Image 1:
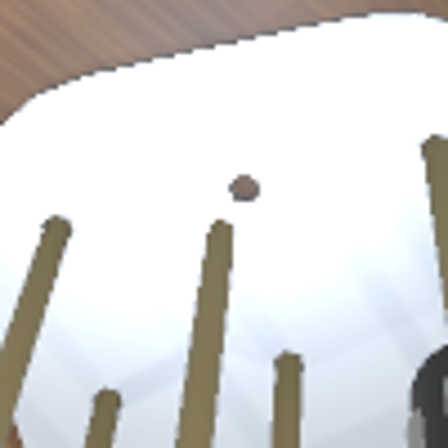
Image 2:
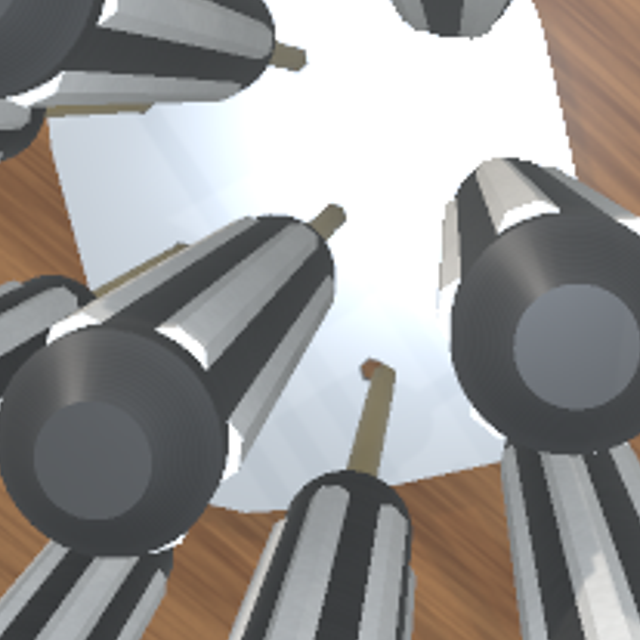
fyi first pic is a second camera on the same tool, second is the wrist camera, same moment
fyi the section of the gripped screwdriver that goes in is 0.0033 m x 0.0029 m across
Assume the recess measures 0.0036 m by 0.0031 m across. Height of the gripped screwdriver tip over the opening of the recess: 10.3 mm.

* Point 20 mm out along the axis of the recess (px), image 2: [364, 400]
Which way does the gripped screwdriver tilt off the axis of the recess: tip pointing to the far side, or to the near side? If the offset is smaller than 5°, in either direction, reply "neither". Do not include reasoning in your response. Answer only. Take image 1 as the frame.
neither
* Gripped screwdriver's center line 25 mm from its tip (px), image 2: [375, 415]
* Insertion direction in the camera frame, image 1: [0.00, -0.52, 0.86]
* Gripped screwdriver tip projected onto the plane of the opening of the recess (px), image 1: [225, 199]
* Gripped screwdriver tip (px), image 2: [384, 375]
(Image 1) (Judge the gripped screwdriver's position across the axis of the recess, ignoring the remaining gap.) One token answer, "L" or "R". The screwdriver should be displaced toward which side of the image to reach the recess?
R
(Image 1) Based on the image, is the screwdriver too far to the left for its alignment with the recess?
Yes
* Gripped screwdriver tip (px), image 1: [221, 230]
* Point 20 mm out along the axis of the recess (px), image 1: [238, 250]
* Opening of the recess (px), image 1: [244, 189]
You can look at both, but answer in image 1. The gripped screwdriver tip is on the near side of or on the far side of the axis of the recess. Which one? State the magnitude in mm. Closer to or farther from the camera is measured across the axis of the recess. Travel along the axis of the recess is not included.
1.6 mm to the far side
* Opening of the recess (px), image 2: [372, 371]
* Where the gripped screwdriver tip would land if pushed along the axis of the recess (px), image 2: [387, 361]
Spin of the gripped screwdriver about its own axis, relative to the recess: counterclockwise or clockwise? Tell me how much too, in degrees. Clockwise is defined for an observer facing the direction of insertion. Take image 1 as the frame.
Can't tell exactly from this view: probably between 41° clockwise and 8° clockwise. I'd look again from closer, or from another side.
